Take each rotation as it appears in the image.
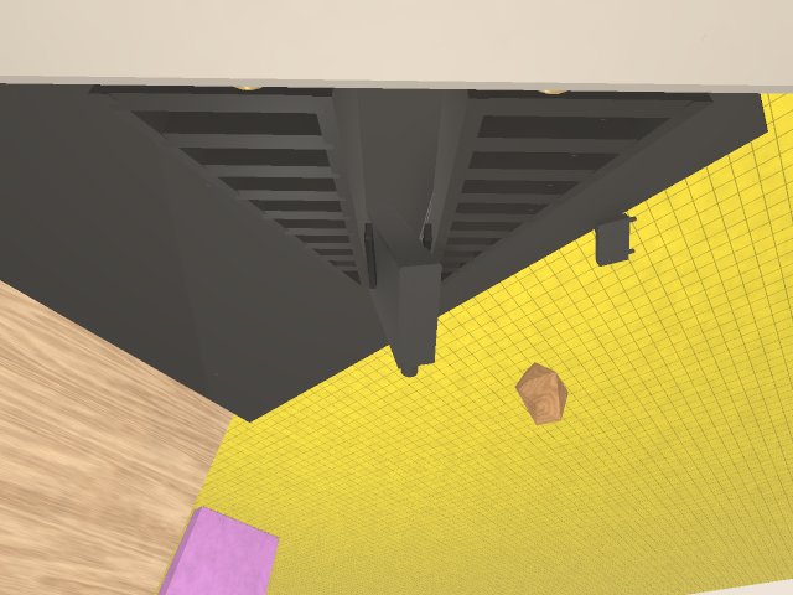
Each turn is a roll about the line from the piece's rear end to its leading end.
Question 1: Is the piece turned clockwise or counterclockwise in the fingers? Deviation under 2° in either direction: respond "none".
counterclockwise
